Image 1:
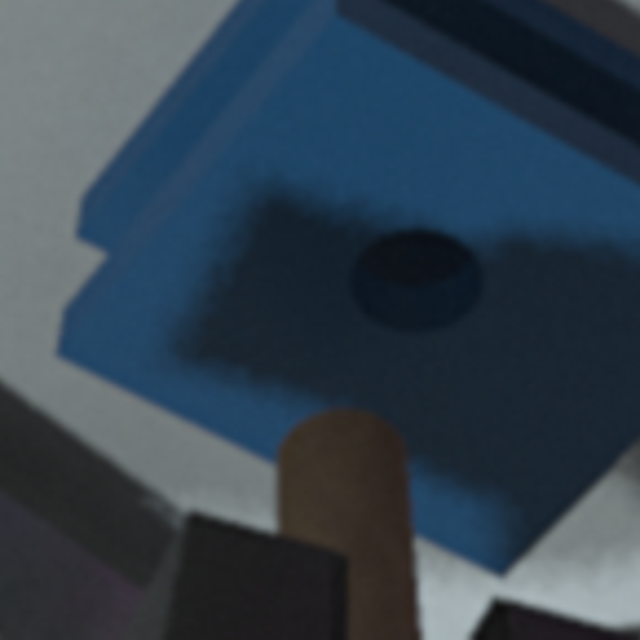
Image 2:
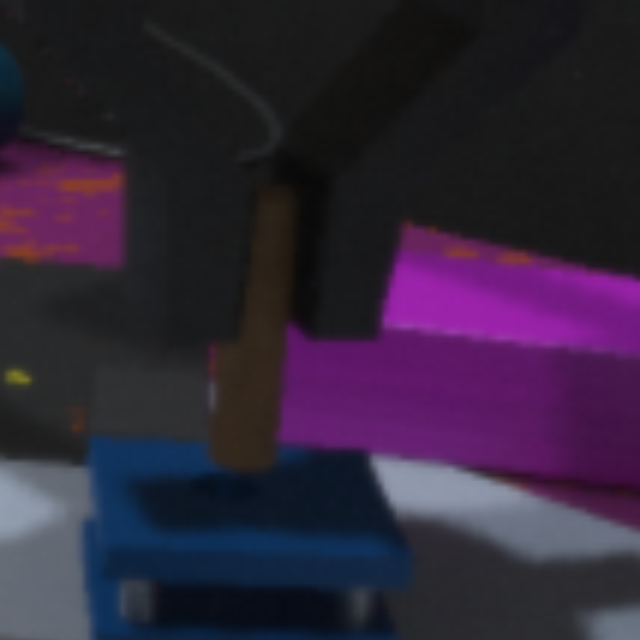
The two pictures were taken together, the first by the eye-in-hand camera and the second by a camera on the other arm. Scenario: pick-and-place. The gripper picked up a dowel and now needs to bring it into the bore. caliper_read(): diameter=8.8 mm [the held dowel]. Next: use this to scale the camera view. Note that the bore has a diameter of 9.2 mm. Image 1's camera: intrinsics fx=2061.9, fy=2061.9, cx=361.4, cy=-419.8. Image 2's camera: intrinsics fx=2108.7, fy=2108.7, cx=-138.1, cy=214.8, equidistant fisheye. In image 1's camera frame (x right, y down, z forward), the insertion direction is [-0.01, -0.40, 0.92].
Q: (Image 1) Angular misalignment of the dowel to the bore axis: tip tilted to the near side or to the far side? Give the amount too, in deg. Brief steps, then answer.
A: If it were straight, the dowel would be seen about 47° from end-on
It's seen about 43° from end-on
Its back end leans 47 - 43 = 4° to the near side, so its tip points to the far side
Final answer: 4° to the far side
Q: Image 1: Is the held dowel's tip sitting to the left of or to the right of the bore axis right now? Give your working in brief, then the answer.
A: Tip at [341, 456], bore at [416, 281]
Gap along the axis ≈ 7.6 mm
Pushed straight in, it lands at [341, 370]
Its miss has a component of 78.5 px left
Scale that way ≈ 14.52 px/mm
Offset = 78.5 / 14.52 = 5.4 mm
Final answer: Left
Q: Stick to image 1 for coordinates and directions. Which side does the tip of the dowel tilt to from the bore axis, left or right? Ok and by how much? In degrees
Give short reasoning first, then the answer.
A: Tip at [341, 456]
10 mm back along its center line: [346, 575]
If it were straight, that would be at [342, 583]
The difference has a component of 4.6 px right
At about 16.2 px/mm, that's 4.6 / 16.2 = 0.3 mm
Its back end leans asin(0.3 / 10) = 2° that way, so its tip points left
Final answer: 2° left
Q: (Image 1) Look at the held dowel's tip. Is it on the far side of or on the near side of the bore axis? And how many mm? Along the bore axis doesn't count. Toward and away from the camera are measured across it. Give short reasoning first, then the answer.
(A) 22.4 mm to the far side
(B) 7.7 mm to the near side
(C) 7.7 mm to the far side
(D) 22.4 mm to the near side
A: Image 1: tip at [341, 456], bore at [416, 281]
Image 2: tip at [241, 462], bore at [225, 487]
Let g be the gap along the axis, d the offset away from image 1's camera, and s the offset to the right in image 1
s ≈ -5.4 mm
In image 1 it looks 10.7 mm out along the axis: 0.67 g + 0.74 d + 0.02 s = 10.7
In image 2 it looks 3.3 mm out along the axis: 0.92 g - 0.28 d + 0.28 s = 3.3
Solving: g = 7.6 mm, d = 7.7 mm
Final answer: C
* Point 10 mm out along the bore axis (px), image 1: [423, 392]
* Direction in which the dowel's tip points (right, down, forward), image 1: [-0.04, -0.34, 0.94]
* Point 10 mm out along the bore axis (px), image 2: [233, 416]
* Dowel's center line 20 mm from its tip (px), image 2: [254, 307]
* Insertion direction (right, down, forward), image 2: [-0.04, 0.96, 0.29]
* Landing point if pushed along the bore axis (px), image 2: [235, 517]
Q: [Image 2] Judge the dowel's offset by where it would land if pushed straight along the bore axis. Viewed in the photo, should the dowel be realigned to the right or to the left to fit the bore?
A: Left
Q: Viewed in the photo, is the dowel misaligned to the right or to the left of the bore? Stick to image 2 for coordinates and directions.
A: Right
